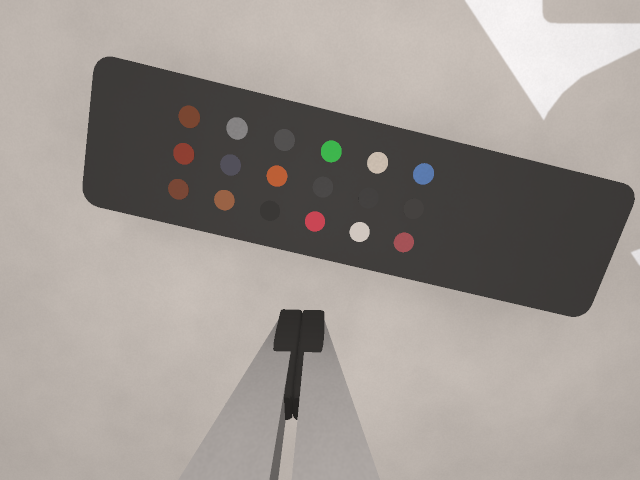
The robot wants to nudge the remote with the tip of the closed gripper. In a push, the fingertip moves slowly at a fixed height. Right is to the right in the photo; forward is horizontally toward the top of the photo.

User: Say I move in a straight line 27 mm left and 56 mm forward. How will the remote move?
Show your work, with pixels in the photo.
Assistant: The push goes from [302, 319] to [227, 172].
In the photo, it goes mostly up.
The center of mass is at [353, 196].
The push's line passes left of the center of mass.
Pushing up, left of the center of mass, turns it clockwise.
Answer: It slides, and turns clockwise by about 15° (seen from above).
